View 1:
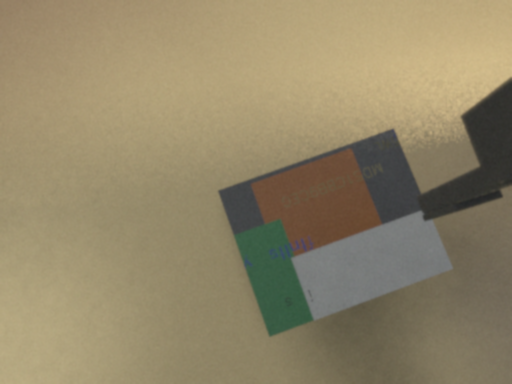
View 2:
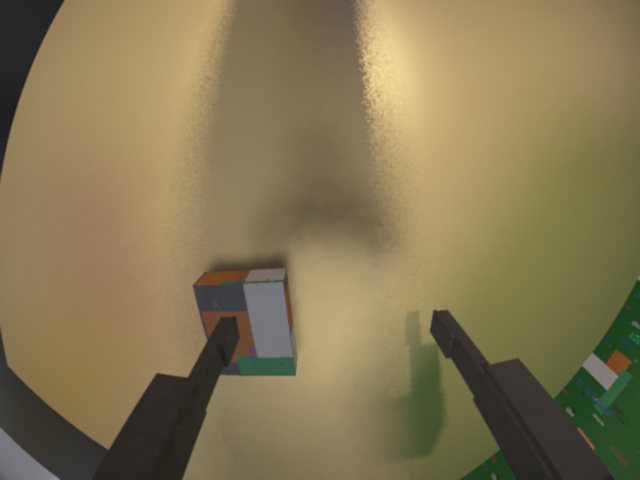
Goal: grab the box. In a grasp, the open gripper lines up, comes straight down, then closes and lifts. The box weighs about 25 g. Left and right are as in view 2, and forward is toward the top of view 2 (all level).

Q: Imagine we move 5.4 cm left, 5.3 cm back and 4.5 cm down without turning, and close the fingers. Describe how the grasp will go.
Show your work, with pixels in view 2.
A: Open fingertips: [194, 349] and [324, 353]
Their height above the table: 1.2 cm
Way in: clear.
The fingers overlap it by 1.1 cm from their tips.
Width at the pads: 5.8 cm
Once gripped, the pads press on it head-on.
Weight: about 25 g
Center of mass: [249, 325], 2.4 cm horizontally from the middle of where it's gripped
The pads can hold that.
Answer: It's held firmly, and lifts cleanly.

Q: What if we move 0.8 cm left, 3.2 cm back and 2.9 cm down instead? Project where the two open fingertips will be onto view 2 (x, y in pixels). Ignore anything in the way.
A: [243, 343] and [397, 340]

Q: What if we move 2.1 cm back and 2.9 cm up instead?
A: [231, 396] and [441, 387]

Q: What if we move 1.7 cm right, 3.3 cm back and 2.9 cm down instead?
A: [280, 345] and [430, 337]

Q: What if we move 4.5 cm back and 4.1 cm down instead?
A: [260, 349] and [400, 344]

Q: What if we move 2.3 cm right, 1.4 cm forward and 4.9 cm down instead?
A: [290, 267] and [439, 262]

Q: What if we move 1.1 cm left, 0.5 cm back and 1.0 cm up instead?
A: [213, 344] and [415, 340]
